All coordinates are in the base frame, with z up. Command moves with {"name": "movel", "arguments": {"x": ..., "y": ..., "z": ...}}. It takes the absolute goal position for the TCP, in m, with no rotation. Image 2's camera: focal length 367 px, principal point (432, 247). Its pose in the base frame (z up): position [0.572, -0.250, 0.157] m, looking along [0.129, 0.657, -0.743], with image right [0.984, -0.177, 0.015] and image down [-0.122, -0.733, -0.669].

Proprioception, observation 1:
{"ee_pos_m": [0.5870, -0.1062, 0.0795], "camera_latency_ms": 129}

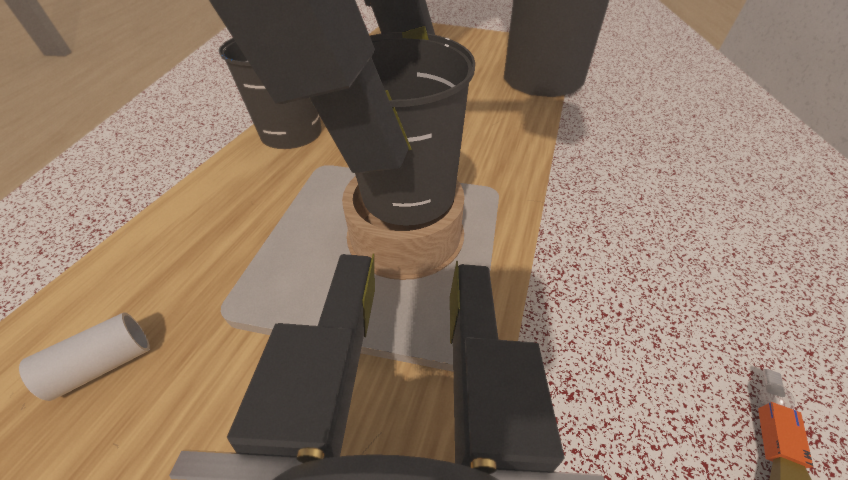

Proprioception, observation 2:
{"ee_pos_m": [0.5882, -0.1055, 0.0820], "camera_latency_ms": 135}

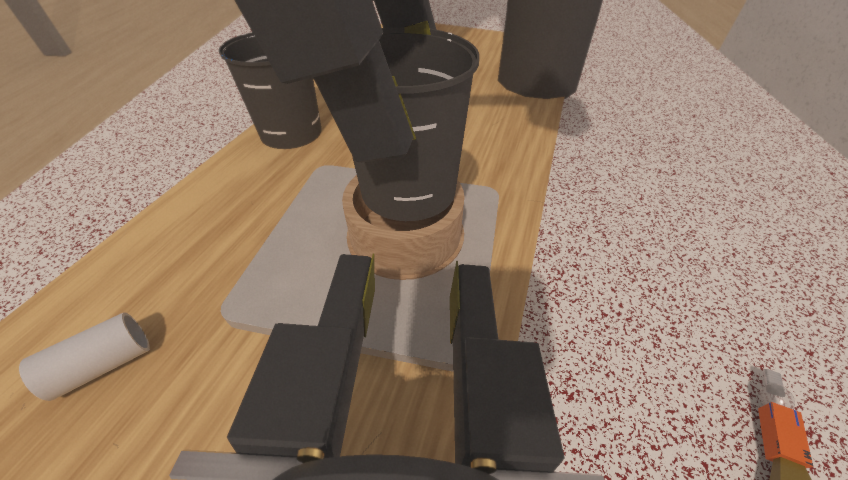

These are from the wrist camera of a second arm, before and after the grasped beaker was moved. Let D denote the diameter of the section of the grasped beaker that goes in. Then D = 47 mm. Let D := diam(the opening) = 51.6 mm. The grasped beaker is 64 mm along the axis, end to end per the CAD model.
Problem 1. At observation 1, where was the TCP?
[0.5870, -0.1062, 0.0795]
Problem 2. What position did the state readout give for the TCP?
[0.5882, -0.1055, 0.0820]
